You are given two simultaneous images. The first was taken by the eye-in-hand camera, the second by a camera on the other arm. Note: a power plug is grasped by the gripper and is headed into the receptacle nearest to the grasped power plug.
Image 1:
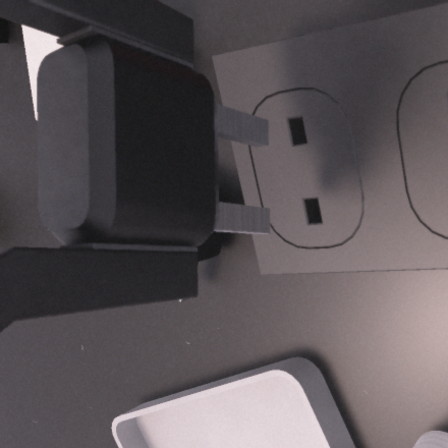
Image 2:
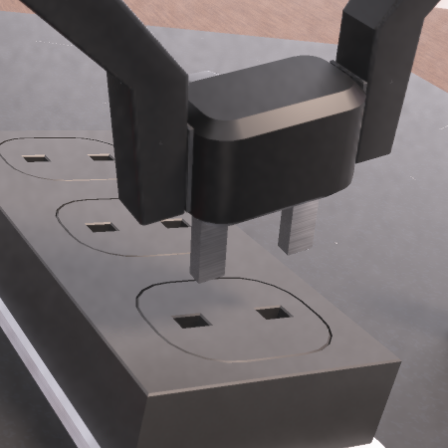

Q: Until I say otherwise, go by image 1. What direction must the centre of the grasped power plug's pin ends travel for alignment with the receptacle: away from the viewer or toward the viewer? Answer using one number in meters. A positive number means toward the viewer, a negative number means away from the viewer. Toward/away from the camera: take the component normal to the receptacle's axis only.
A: +0.0008
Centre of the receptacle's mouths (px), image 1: [304, 171]
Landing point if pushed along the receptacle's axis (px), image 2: [236, 318]
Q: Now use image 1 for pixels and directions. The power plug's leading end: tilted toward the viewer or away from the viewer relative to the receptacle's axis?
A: Toward
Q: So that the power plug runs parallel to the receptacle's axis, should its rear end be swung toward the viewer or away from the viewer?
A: Toward
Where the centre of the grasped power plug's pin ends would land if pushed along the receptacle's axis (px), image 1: [302, 173]
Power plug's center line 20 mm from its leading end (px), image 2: [258, 184]
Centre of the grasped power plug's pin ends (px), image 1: [265, 177]
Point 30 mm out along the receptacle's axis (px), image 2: [264, 194]
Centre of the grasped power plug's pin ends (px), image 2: [251, 262]
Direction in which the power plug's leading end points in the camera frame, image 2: [0.05, 0.77, 0.64]
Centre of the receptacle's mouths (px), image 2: [233, 316]
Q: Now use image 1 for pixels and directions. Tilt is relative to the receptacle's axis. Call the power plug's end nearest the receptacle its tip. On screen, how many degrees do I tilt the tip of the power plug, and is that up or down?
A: 14.3°, up
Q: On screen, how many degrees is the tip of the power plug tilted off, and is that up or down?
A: 14.3°, down
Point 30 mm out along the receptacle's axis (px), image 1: [215, 181]
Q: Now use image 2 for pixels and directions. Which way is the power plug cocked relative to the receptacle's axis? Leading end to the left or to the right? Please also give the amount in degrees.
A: 7.3 deg right
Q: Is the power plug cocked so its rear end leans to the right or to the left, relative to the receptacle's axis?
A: Left
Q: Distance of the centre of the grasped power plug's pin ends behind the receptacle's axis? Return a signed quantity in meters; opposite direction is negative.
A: -0.0004
